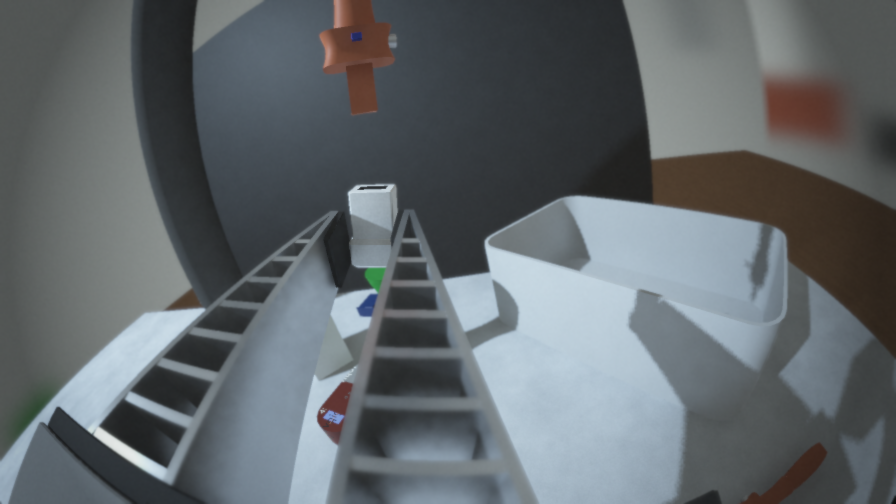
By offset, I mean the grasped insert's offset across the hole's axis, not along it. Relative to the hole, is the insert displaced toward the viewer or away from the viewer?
Toward the viewer
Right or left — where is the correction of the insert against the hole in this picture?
Right
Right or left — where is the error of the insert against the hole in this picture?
Left
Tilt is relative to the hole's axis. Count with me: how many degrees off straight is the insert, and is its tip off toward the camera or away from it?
4 degrees, toward the camera.
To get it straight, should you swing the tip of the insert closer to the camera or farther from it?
farther
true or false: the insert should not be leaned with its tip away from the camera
false
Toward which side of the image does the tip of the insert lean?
Right
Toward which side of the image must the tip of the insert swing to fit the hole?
Left
